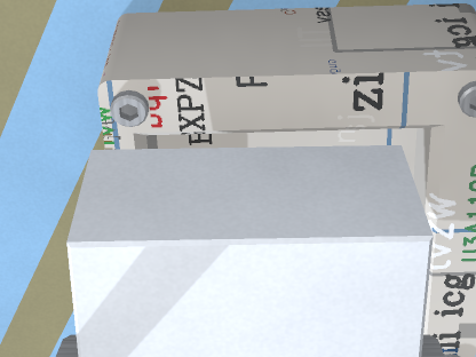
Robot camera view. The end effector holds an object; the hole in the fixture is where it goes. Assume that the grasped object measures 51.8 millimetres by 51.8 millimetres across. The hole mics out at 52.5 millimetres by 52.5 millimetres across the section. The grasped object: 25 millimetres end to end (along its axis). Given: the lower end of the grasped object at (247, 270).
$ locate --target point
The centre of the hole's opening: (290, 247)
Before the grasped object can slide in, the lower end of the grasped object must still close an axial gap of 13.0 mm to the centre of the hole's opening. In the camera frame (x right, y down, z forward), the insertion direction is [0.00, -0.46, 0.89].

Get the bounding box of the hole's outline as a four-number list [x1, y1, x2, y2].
[145, 134, 433, 346]
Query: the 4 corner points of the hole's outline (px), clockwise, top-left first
(145, 141), (433, 134), (417, 340), (166, 346)
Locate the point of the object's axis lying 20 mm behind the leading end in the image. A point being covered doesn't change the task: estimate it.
(250, 354)
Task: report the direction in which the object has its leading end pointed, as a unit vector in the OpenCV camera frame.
[-0.03, -0.39, 0.92]
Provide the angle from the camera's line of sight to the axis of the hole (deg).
43°
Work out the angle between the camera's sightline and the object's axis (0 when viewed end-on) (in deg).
39°
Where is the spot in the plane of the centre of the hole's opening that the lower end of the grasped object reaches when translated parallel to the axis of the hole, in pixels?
(247, 221)
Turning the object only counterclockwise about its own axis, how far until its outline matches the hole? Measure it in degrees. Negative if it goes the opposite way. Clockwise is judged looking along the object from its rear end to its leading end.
2
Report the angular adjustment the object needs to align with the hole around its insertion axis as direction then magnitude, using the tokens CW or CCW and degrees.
CCW 2
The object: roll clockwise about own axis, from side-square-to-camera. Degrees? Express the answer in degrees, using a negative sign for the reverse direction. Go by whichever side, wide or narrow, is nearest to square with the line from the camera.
1
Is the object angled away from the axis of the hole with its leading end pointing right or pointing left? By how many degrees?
Left, 2°
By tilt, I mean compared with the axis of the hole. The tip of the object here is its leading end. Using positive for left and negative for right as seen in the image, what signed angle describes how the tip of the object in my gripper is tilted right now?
2°
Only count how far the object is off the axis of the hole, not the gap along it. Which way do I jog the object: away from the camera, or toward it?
away
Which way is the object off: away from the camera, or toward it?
toward
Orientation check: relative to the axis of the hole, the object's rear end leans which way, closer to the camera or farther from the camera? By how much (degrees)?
Closer, 4°
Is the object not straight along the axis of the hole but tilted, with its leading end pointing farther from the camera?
Yes
